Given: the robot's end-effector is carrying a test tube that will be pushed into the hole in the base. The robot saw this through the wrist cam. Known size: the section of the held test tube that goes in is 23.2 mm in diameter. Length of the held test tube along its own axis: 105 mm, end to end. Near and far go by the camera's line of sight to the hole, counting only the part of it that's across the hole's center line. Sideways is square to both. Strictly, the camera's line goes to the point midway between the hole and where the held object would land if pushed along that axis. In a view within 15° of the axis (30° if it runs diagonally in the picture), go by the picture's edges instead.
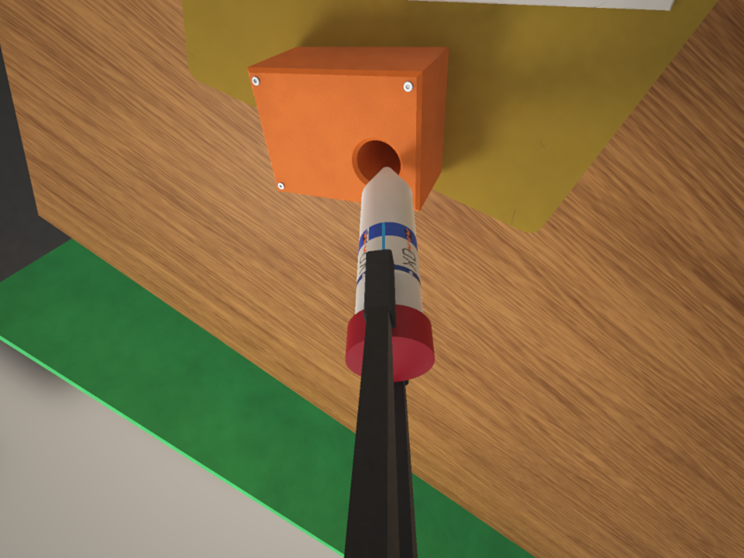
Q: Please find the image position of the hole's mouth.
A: (377, 165)
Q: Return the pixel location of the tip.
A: (386, 172)
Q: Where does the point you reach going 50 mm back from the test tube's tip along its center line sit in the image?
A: (387, 241)
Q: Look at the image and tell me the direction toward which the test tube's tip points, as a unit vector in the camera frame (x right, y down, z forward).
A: [0.02, -0.75, 0.66]
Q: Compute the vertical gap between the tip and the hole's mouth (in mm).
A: 8.5 mm
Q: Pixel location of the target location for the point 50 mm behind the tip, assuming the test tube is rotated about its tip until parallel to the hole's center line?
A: (344, 225)
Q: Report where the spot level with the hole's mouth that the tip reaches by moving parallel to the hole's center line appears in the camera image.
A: (392, 164)
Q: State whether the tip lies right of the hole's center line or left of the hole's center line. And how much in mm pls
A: Right, 6.0 mm
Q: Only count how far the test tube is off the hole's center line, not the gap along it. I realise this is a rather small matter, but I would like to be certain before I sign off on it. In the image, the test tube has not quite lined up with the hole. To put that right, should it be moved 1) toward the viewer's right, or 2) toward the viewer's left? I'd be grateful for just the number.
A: 2
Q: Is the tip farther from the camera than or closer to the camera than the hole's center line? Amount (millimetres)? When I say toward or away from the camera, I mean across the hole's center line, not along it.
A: Closer, 6.1 mm
